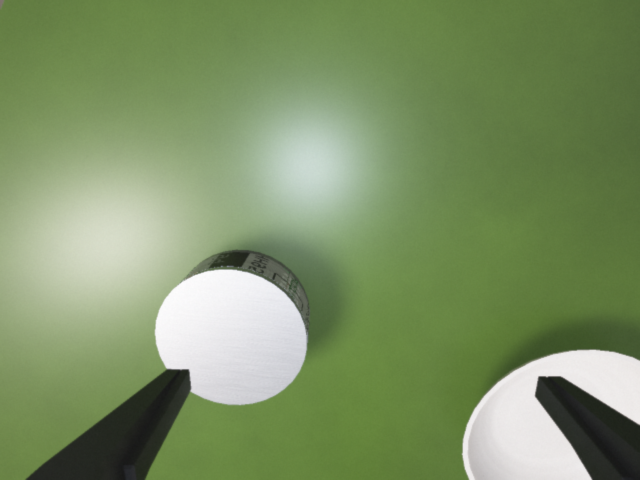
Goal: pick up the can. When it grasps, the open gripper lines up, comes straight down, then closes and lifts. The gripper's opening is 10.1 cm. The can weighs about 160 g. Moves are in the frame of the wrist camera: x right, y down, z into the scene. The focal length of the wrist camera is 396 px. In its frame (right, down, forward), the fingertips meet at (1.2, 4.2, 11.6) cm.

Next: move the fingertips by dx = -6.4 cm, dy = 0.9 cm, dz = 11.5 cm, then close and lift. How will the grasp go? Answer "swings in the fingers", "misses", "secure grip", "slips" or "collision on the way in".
secure grip

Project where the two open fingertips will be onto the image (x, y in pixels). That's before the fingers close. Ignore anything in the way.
(146, 324) and (318, 327)

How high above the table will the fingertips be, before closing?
2.4 cm

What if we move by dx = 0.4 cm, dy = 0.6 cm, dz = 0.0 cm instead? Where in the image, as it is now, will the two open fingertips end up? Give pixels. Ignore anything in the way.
(203, 398) and (548, 406)

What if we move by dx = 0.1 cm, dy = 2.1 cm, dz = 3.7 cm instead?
(225, 399) and (486, 405)
